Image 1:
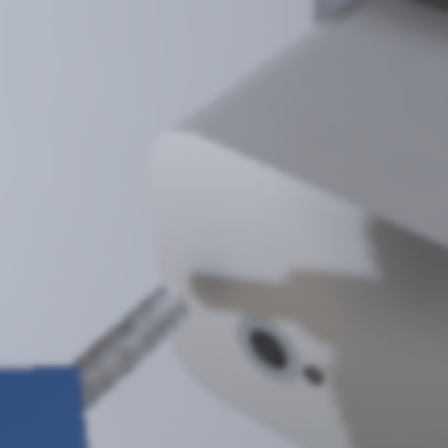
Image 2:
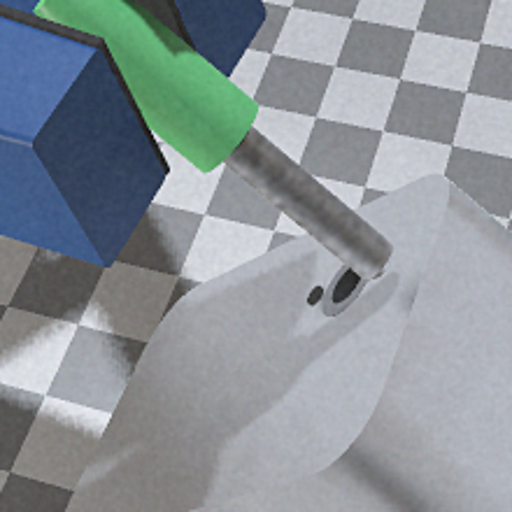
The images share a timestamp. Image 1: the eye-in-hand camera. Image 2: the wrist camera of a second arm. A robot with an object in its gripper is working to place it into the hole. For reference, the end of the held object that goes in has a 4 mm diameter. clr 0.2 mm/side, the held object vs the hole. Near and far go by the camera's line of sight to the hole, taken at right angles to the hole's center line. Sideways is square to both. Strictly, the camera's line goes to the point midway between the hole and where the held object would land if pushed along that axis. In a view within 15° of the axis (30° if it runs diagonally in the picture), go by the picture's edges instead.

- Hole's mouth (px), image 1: (268, 349)
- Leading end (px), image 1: (176, 301)
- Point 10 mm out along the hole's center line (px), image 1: (193, 413)
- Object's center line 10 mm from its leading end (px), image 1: (102, 365)
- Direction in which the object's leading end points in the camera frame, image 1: [0.71, -0.52, 0.47]
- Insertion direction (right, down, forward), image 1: [0.73, -0.49, 0.47]
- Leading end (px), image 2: (382, 265)
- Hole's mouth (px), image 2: (347, 283)
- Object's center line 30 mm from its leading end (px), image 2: (125, 50)
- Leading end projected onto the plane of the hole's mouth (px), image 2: (398, 278)
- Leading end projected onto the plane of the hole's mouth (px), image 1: (190, 289)

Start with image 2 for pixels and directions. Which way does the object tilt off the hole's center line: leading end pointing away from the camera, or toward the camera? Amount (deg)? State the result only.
Toward, 2°

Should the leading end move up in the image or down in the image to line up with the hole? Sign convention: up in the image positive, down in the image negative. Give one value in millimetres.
-3.2

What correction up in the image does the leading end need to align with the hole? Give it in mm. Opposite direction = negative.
-3.2

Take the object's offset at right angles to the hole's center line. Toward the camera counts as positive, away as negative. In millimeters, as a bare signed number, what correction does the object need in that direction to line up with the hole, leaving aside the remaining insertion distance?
-8.5

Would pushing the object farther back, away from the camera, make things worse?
No

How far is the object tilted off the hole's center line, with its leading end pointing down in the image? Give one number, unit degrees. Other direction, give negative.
1

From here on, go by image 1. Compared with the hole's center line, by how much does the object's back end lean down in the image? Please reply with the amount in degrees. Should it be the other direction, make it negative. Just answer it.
2
